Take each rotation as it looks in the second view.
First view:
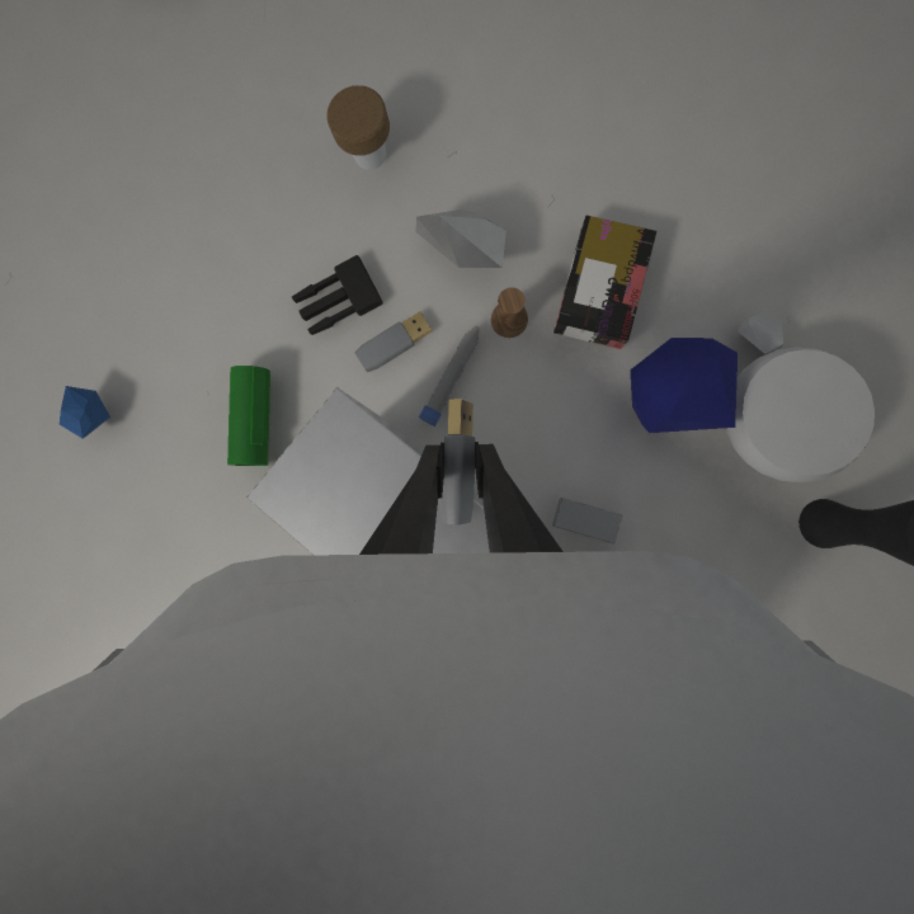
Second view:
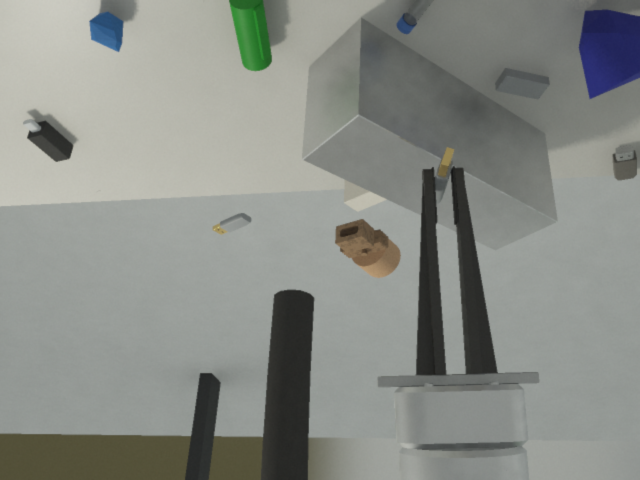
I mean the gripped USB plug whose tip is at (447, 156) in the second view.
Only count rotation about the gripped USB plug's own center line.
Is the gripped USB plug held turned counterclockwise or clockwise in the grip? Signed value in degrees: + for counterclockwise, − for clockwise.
-22
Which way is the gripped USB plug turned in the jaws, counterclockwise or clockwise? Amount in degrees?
22° clockwise
